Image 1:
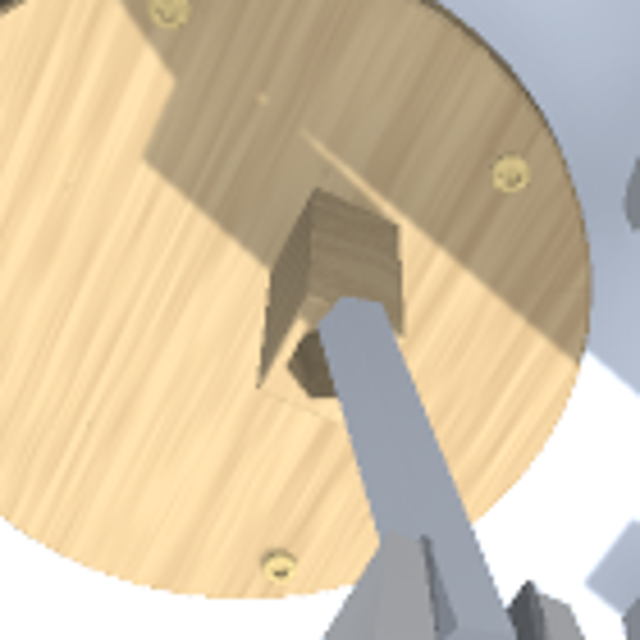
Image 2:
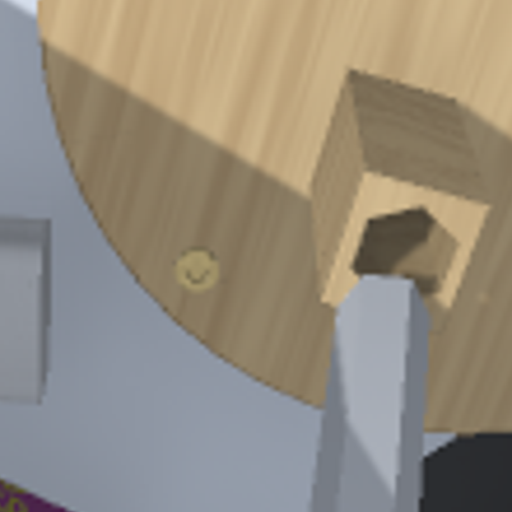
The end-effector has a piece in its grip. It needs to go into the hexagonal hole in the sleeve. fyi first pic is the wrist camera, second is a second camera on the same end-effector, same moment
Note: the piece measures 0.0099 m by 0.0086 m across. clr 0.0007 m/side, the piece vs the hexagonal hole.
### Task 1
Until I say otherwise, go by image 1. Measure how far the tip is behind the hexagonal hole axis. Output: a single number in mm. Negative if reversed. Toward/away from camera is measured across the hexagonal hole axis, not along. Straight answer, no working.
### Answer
-5
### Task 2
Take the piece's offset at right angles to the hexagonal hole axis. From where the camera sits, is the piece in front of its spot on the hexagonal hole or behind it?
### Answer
in front
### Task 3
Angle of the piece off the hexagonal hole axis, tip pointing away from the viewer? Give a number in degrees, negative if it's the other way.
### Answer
+5
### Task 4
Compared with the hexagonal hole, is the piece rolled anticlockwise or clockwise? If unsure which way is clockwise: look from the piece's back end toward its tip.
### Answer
Clockwise
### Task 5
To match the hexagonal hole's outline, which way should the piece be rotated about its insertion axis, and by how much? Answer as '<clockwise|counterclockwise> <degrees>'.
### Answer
counterclockwise 17
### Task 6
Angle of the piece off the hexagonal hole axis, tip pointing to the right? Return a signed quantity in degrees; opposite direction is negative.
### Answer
-7
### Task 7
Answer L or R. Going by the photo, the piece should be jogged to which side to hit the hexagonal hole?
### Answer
L
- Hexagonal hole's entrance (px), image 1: (330, 364)
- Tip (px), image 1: (354, 330)
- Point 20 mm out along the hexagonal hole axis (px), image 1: (327, 446)
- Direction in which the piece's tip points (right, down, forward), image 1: [-0.13, -0.43, 0.89]
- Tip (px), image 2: (383, 311)
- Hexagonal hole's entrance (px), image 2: (405, 257)
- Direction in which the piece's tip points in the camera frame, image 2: [0.11, -0.60, 0.79]
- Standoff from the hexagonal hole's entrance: 1 mm
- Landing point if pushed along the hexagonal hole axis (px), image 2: (383, 308)
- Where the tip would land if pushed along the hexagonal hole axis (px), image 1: (354, 327)
